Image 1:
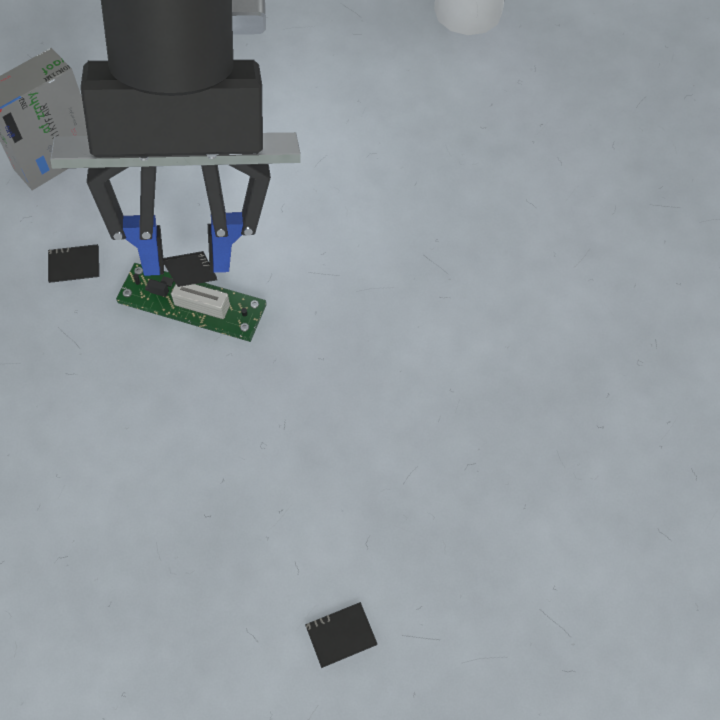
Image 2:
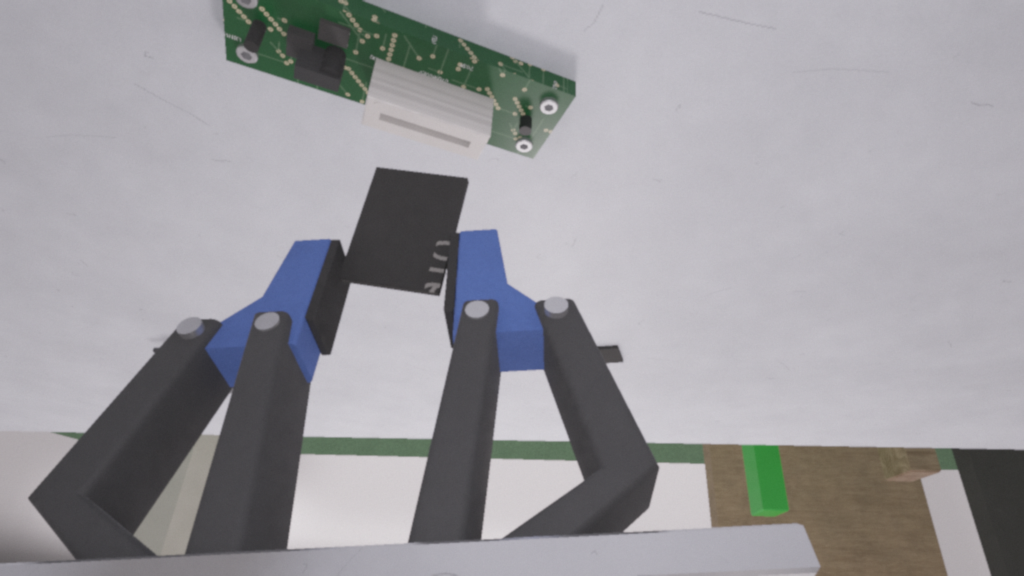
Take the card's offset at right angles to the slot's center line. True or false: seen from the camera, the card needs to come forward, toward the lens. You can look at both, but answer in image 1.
False
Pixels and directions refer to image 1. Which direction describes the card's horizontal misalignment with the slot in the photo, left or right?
Right
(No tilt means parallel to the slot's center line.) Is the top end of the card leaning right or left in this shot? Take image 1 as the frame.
Left.
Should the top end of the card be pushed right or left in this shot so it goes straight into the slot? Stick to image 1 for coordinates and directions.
Right.
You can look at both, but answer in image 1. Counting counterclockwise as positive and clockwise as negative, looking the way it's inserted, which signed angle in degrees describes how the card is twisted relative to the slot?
25°
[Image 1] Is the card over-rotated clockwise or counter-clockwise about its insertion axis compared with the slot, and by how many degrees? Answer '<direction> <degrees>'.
counter-clockwise 25
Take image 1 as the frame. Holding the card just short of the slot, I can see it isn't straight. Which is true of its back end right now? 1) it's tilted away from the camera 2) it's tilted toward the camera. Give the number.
2
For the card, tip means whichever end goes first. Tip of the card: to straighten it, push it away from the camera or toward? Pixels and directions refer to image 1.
Toward
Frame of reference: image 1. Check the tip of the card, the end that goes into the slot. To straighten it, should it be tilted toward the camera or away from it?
Toward the camera
